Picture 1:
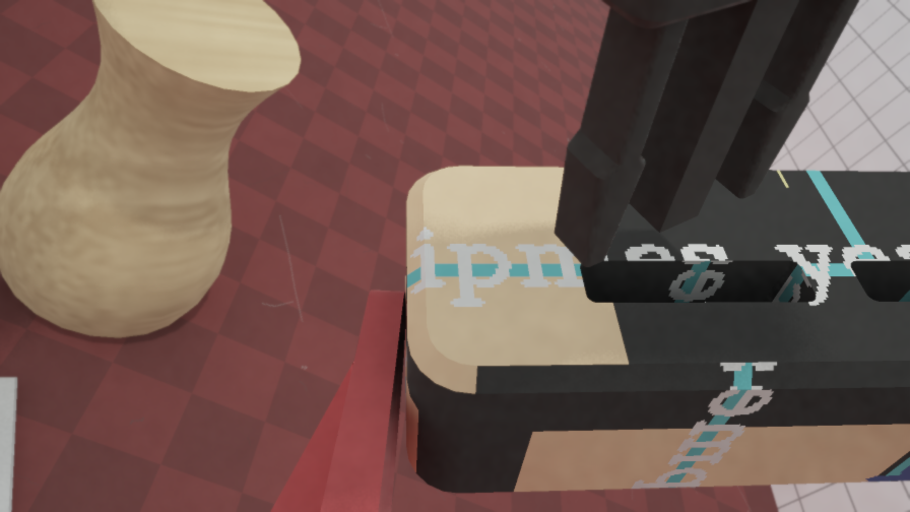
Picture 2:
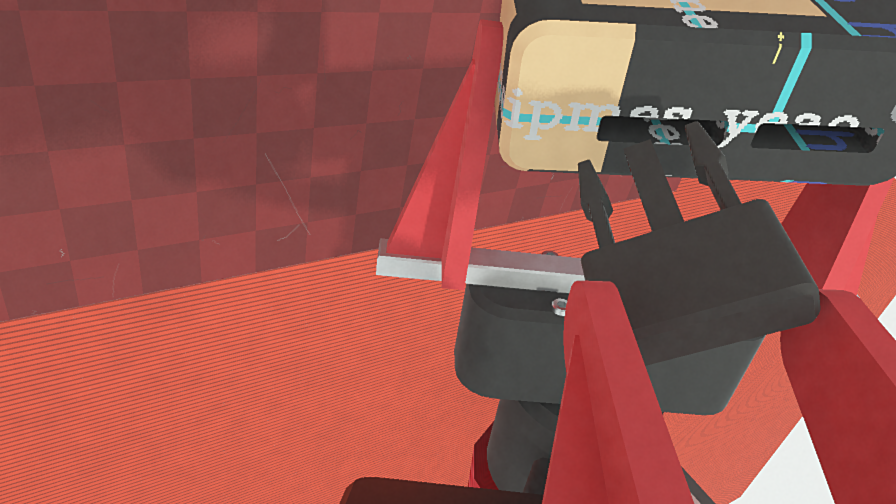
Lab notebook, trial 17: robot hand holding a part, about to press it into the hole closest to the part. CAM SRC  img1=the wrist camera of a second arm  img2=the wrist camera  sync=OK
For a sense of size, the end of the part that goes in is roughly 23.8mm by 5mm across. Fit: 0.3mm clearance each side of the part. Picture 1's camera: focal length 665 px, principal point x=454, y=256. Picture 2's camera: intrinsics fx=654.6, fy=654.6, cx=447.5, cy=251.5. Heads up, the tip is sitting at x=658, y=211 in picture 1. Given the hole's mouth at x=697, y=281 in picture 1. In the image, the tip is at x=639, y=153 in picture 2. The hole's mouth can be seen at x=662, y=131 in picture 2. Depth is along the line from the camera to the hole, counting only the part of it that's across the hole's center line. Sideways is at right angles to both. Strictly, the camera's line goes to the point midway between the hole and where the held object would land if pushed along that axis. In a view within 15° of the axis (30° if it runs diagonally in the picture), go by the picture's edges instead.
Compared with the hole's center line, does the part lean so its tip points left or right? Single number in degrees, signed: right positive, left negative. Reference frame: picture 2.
0.0

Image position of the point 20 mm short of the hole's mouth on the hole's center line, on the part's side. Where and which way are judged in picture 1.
x=778, y=126

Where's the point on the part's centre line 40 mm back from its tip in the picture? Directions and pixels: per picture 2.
x=705, y=324

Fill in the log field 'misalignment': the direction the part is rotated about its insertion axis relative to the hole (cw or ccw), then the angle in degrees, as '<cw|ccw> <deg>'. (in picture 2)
ccw 27.3

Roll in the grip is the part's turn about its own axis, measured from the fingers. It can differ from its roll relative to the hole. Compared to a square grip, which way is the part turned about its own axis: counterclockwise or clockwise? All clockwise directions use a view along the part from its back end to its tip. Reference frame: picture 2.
counterclockwise

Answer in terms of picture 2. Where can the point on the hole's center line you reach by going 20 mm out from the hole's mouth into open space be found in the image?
x=691, y=196

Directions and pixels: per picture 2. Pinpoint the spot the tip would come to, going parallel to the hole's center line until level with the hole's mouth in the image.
x=628, y=125

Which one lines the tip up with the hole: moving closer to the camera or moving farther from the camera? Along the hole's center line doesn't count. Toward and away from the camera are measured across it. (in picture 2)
farther

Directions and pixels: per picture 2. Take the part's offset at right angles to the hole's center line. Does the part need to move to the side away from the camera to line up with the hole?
Yes

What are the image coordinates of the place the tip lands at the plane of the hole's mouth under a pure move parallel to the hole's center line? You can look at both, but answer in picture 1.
x=633, y=274

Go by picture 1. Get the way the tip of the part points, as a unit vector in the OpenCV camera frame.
[-0.06, 0.66, 0.75]

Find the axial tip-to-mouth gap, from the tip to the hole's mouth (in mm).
9.3 mm

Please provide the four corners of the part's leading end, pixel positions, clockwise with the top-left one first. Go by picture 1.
x=551, y=231, x=720, y=162, x=757, y=192, x=585, y=268

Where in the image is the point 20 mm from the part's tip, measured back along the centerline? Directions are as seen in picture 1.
x=739, y=13
